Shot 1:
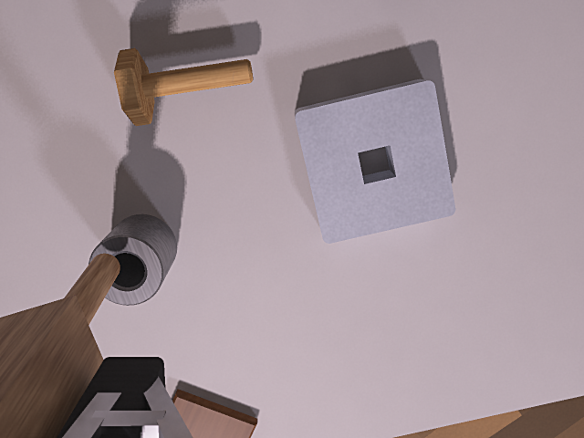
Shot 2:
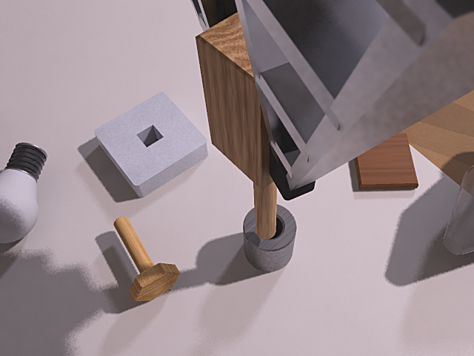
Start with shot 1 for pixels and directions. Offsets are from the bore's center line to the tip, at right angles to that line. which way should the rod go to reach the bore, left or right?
right
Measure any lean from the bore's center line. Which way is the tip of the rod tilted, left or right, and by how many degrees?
Left, 3.3 degrees
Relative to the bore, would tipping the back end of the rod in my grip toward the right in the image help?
No
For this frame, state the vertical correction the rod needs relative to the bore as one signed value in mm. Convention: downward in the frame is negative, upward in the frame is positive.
-3 mm
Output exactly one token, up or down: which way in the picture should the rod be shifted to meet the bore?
down
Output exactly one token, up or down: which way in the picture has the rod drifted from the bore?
up
